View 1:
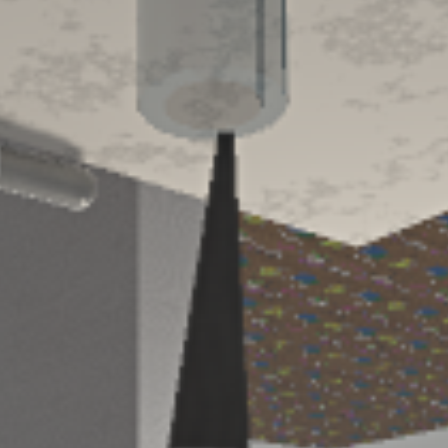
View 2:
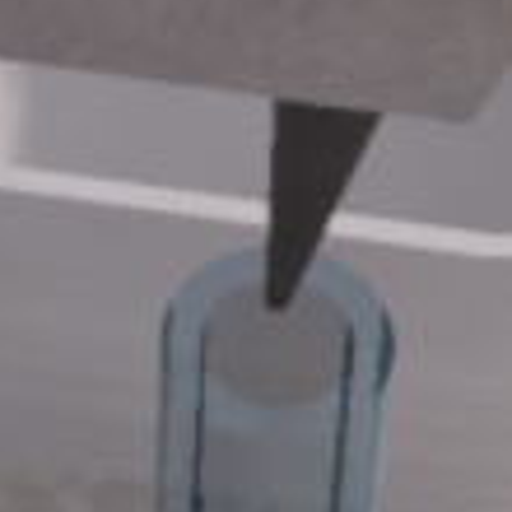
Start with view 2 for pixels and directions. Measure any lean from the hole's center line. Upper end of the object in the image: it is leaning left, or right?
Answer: right

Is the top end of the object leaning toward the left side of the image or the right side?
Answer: Right side

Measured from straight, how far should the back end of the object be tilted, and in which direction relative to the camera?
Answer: 2°, away from the camera

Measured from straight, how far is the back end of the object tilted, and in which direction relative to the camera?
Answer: 2°, toward the camera

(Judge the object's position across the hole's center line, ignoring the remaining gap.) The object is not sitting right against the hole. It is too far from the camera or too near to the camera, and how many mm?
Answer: Too far from the camera, by 1.4 mm.

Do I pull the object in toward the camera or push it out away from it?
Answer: Pull it in toward the camera, 1.4 mm.
